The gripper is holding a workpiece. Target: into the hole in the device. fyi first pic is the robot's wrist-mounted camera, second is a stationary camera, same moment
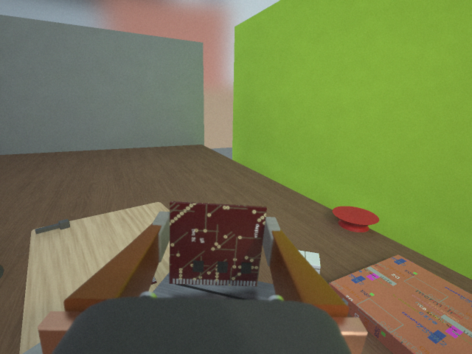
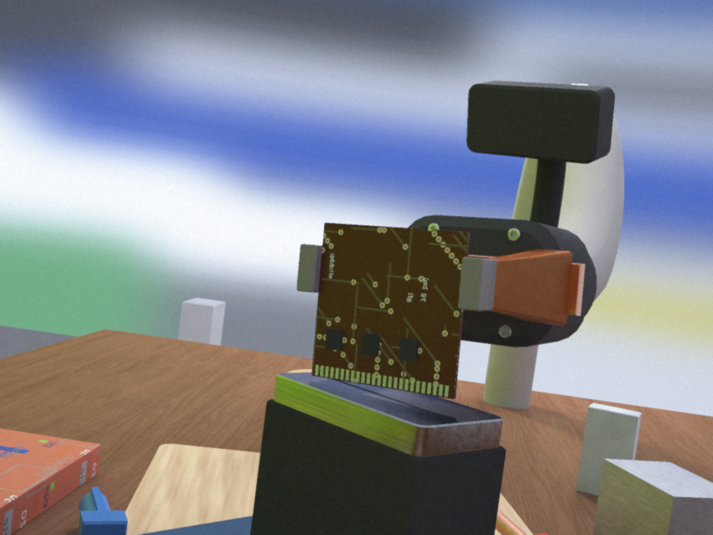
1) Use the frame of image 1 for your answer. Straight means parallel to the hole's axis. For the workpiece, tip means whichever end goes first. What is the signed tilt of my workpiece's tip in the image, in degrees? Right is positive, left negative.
-3°

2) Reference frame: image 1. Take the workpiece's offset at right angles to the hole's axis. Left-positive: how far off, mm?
1 mm

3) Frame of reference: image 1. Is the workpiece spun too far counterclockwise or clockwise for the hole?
Counterclockwise

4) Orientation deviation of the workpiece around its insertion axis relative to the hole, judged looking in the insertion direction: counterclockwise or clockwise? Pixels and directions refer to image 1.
counterclockwise

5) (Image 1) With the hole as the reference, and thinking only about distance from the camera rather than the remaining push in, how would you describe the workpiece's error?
Further from the camera than the target

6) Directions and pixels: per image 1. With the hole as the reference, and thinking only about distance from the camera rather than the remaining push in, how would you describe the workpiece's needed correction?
Closer to the camera

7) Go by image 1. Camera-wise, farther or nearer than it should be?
Farther
